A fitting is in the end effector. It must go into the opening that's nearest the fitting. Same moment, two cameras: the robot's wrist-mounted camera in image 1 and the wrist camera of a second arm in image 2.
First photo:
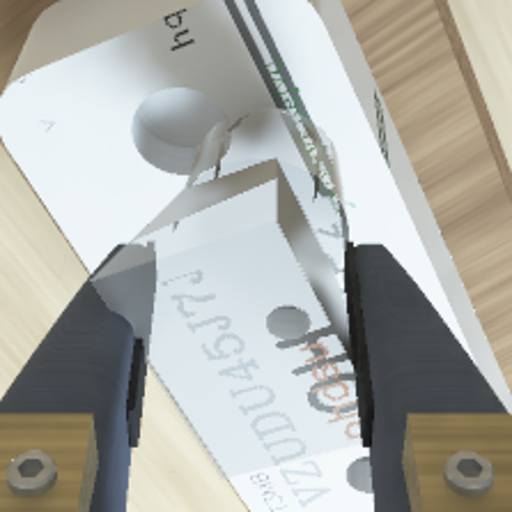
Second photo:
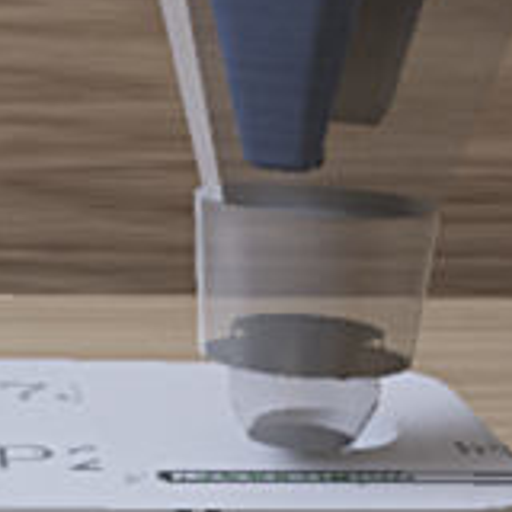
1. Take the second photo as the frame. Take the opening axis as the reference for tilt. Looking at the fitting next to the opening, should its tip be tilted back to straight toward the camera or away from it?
Its tip should be tilted back away from the camera.

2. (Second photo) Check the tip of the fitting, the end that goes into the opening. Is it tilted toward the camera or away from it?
Toward the camera

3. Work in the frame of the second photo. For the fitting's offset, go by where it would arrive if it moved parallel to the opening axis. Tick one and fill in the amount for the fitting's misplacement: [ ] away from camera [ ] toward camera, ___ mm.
Toward camera, 15 mm

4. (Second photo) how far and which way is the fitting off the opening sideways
3 mm left

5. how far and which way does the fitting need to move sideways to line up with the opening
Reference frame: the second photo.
3 mm right

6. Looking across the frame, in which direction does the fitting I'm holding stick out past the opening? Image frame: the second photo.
To the left.
